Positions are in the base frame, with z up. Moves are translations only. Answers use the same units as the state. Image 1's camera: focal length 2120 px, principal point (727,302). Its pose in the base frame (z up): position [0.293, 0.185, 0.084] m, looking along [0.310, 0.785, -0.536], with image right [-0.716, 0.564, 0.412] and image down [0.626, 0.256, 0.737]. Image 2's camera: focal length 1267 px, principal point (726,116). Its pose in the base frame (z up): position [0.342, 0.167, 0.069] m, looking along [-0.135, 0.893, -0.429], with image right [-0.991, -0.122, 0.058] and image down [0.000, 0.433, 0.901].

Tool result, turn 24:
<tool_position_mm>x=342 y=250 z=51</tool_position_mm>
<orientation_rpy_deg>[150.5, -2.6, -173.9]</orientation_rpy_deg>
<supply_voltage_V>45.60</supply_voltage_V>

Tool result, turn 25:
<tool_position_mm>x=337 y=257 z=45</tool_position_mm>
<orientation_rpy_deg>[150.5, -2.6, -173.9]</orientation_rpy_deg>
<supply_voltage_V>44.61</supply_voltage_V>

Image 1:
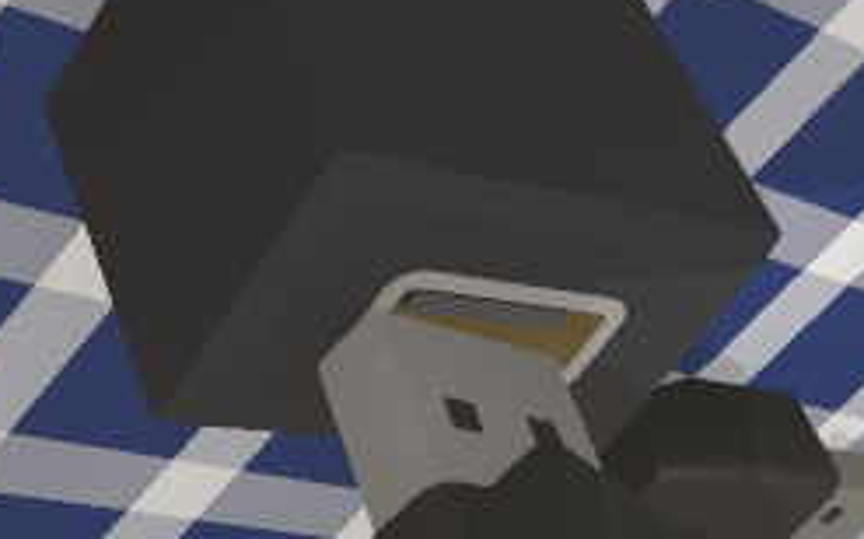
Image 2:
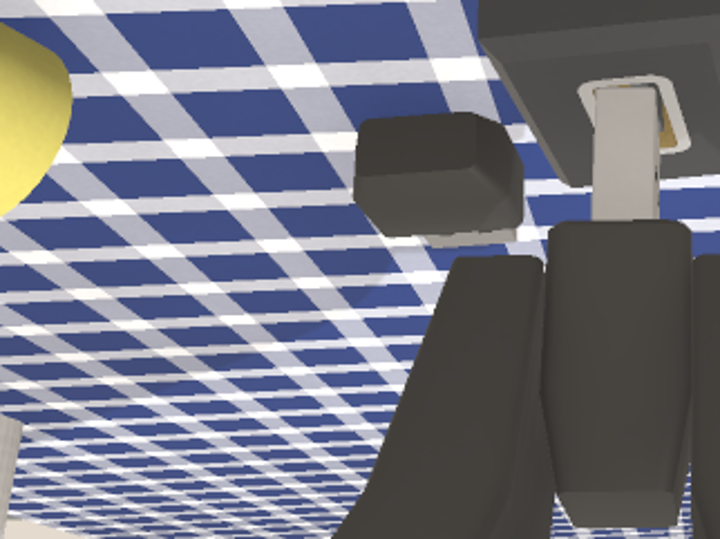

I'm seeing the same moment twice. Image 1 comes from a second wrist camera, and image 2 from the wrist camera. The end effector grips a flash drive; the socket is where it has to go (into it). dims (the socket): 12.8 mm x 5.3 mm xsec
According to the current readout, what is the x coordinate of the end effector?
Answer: 337 mm

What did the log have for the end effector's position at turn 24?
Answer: x=342 y=250 z=51

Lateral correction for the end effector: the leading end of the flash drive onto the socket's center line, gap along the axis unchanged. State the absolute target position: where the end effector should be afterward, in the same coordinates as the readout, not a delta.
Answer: x=336 y=261 z=45
